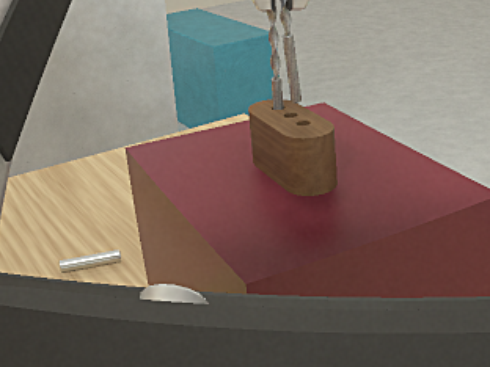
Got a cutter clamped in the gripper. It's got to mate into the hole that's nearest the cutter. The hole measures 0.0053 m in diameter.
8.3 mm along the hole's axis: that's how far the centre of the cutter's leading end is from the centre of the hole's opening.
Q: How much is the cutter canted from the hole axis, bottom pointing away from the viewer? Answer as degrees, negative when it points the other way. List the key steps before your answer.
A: If it were straight, the cutter would be seen about 71° from end-on
It's seen about 61° from end-on
Its top leans 71 - 61 = 10° toward the viewer, so its bottom points away from the viewer
Final answer: 10
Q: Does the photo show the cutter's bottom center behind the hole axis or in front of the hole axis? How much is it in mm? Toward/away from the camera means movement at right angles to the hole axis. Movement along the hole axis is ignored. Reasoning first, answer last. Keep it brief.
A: Bottom at (296, 101), hole at (303, 122)
Gap along the axis ≈ 8.3 mm
Pushed straight in, it lands at (297, 121)
Its miss has a component of 1.3 px away from the viewer
Scale that way ≈ 0.94 px/mm
Offset = 1.3 / 0.94 = 1.4 mm
Final answer: behind, 1.4 mm
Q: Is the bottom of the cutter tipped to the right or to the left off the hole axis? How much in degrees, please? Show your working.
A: Bottom at (296, 101)
30 mm back along its center line: (286, 28)
If it were straight, that would be at (291, 23)
The difference has a component of 5.1 px to the left
At about 2.77 px/mm, that's 5.1 / 2.77 = 1.8 mm
Its top leans asin(1.8 / 30) = 3° that way, so its bottom points to the right
Final answer: right, 3°
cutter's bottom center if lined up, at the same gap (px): (302, 101)
